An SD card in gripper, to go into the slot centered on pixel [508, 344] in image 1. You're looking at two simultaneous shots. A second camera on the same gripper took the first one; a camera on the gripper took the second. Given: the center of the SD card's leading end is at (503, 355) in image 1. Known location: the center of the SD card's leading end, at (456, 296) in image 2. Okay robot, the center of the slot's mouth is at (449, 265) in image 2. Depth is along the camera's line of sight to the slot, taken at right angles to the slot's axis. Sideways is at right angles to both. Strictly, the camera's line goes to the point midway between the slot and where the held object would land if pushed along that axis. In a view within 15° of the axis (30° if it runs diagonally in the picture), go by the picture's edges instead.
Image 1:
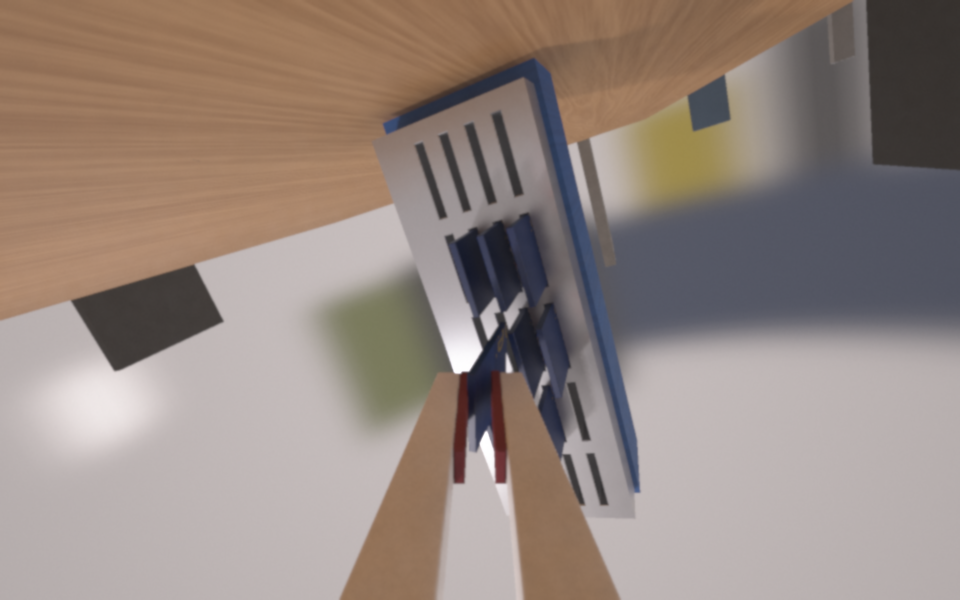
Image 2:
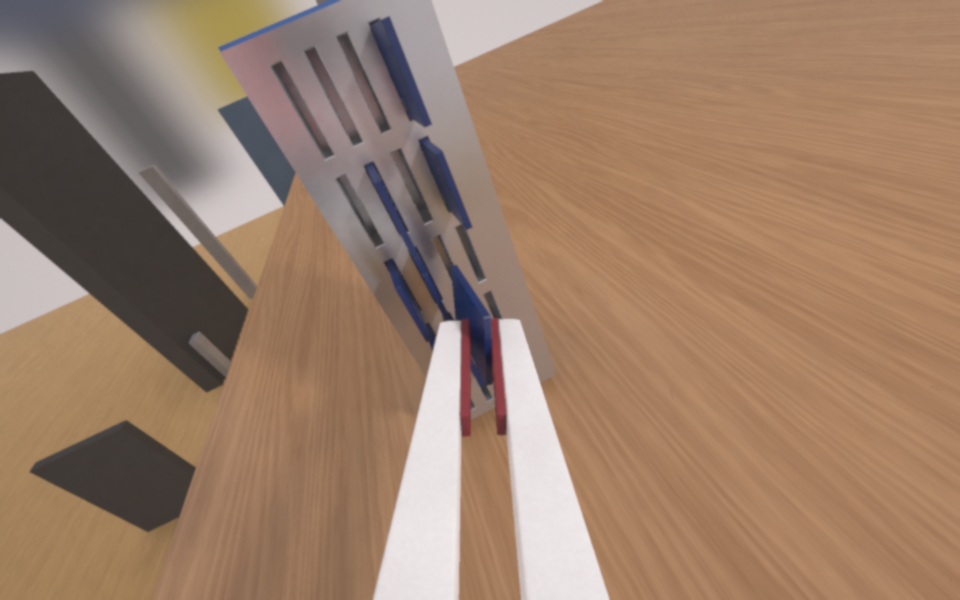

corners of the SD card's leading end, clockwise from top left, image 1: (500, 321), (507, 321), (506, 387), (500, 386)
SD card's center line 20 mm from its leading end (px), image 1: (485, 389)
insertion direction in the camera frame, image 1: [0.31, -0.35, 0.88]
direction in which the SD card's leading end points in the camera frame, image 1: [0.31, -0.35, 0.88]
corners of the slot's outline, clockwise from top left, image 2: (431, 239), (439, 235), (464, 289), (457, 293)
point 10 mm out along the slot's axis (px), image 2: (456, 278)
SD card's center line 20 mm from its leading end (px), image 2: (474, 329)
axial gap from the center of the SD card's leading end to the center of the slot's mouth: 1.5 cm
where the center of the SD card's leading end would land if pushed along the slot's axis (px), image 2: (444, 276)
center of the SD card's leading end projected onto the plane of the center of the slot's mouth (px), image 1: (514, 335)
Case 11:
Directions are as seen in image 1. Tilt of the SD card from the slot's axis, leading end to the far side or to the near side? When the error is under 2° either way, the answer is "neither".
neither
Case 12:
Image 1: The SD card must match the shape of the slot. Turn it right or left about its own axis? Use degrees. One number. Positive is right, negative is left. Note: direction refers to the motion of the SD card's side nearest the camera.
-17
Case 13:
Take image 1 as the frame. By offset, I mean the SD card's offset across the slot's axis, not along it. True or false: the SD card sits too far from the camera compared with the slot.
False
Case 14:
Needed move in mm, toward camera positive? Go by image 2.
3 mm
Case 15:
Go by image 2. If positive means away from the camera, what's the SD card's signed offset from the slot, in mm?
+3 mm
